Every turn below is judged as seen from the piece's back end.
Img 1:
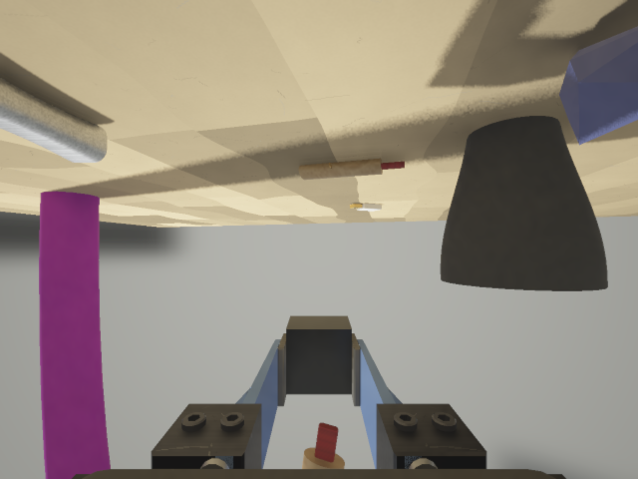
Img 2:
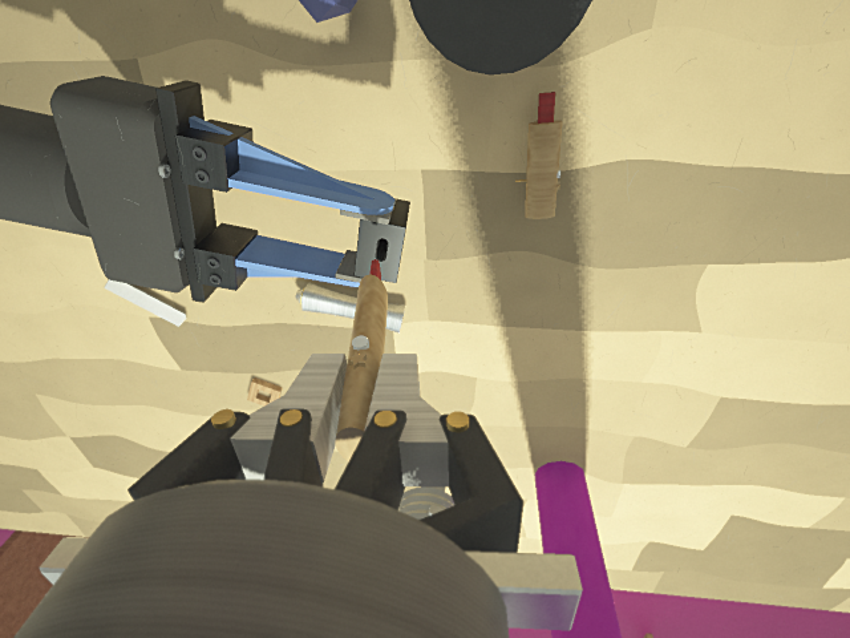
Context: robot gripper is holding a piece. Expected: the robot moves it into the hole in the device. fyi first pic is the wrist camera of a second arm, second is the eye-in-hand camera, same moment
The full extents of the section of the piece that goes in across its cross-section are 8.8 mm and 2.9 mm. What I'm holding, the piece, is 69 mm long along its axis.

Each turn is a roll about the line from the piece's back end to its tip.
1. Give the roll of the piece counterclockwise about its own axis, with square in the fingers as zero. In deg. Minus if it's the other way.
0
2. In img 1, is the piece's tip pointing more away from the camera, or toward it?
toward
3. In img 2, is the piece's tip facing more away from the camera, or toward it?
away
